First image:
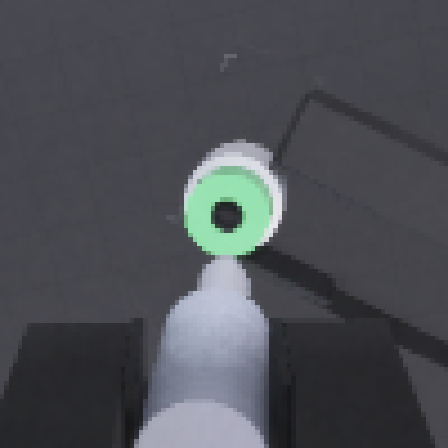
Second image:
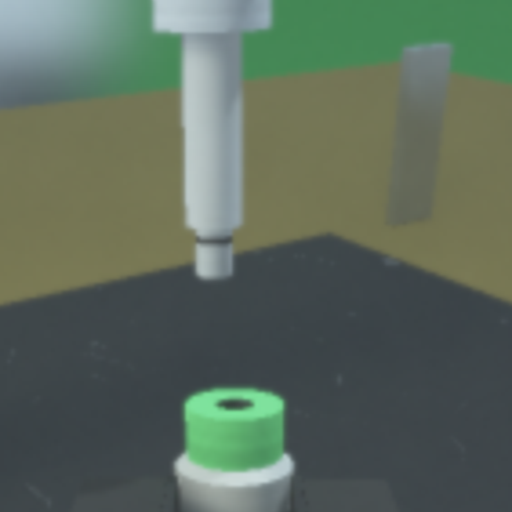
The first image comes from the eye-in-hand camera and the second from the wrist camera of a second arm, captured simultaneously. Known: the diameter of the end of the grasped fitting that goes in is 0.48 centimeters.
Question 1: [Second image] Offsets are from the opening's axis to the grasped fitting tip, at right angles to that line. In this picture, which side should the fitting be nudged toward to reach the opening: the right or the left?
It should be nudged toward the right.

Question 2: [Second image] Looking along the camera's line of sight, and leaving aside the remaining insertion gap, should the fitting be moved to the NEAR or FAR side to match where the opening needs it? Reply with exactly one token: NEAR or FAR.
FAR

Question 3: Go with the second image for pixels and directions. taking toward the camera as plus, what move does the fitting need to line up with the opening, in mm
-3.3 mm

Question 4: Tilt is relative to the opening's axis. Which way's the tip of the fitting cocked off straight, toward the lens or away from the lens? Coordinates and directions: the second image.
Away

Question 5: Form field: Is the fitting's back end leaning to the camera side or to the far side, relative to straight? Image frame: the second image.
The back end leans 4.7° to the camera side.
